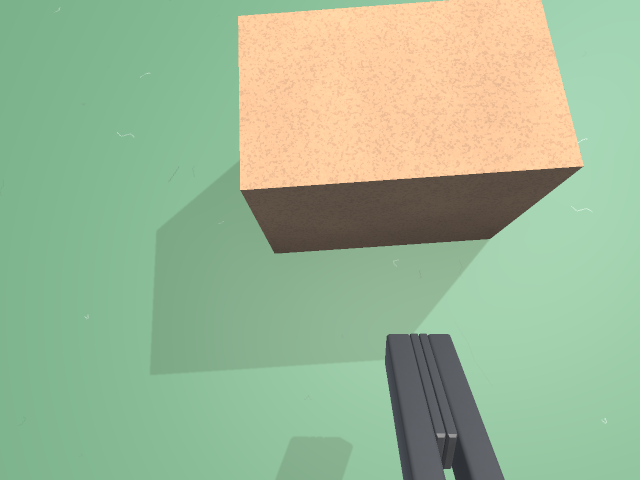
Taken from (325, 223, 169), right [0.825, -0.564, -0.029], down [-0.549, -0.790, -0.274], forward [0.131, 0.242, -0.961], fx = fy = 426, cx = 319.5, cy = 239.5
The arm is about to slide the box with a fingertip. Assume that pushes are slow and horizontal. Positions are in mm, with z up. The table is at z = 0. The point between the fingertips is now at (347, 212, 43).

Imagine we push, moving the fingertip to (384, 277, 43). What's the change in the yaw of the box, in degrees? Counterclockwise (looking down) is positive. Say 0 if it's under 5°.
0
